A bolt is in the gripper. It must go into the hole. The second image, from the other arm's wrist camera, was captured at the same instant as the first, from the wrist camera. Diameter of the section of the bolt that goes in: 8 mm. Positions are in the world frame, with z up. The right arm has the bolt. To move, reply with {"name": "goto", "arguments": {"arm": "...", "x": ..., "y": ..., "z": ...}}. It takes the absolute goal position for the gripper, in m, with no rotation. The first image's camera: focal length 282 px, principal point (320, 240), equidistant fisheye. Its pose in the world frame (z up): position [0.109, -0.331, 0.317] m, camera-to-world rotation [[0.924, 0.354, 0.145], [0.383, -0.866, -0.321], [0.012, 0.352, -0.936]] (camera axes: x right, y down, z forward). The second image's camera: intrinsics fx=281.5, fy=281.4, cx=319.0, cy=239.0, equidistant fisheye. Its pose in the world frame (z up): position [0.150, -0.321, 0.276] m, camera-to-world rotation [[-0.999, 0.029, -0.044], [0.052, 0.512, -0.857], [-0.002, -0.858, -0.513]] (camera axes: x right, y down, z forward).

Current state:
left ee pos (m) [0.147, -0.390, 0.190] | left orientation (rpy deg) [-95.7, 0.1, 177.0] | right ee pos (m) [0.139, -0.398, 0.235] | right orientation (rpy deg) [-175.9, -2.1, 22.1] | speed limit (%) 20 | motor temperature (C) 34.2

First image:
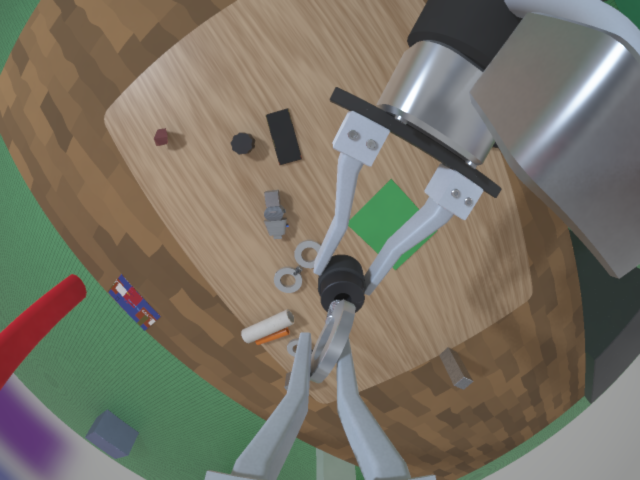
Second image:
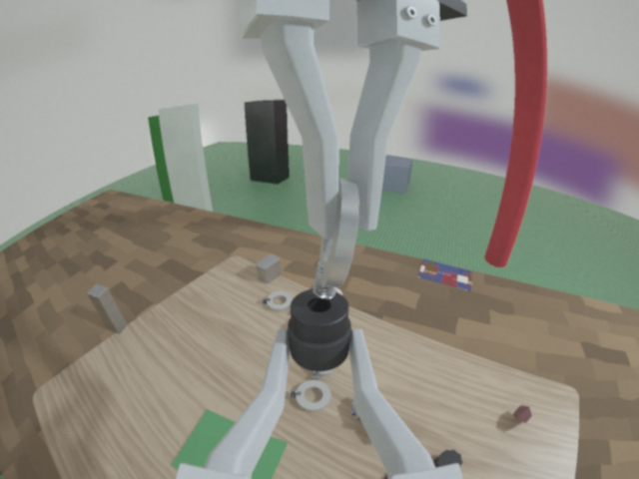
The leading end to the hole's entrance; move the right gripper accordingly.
{"name": "goto", "arguments": {"arm": "right", "x": 0.141, "y": -0.396, "z": 0.231}}
